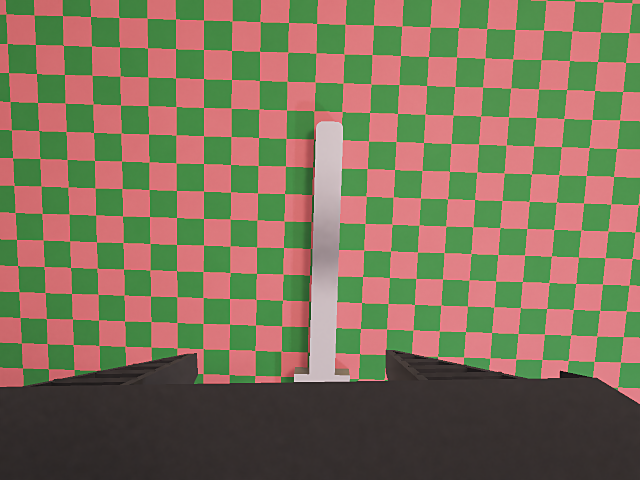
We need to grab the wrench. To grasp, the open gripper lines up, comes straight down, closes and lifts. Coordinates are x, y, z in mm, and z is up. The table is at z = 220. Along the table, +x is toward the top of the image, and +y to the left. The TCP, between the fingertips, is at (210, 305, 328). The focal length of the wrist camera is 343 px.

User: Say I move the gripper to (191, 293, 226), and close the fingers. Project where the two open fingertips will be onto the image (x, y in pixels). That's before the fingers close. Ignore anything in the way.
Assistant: (274, 322) and (374, 320)

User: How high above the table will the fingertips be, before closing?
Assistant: 6 mm

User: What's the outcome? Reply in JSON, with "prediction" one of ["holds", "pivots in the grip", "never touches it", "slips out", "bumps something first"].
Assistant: {"prediction": "holds"}

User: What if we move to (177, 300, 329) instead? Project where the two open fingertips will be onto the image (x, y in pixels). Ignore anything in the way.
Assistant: (215, 458) and (400, 456)

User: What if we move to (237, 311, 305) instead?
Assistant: (202, 274) and (362, 271)

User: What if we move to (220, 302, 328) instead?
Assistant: (206, 335) and (396, 332)

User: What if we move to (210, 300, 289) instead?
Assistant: (241, 325) and (382, 323)

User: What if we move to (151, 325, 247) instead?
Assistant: (216, 399) and (325, 397)

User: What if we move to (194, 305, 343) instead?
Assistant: (181, 438) and (393, 435)

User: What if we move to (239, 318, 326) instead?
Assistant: (159, 279) and (347, 276)

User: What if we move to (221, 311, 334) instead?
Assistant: (171, 340) and (371, 337)
